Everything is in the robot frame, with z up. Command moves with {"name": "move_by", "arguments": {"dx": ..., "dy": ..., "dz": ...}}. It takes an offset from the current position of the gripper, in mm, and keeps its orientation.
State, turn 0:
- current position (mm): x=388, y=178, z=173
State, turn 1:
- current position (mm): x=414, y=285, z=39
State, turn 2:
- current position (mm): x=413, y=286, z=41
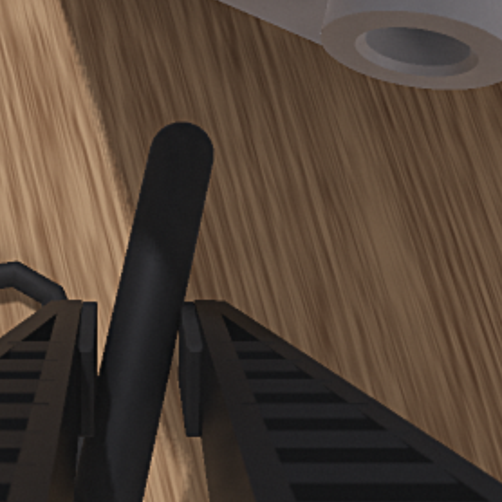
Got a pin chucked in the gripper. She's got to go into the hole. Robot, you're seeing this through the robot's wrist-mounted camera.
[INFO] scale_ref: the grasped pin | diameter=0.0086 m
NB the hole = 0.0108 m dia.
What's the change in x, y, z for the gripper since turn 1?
x=-1, y=1, z=2
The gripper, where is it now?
x=413, y=286, z=41
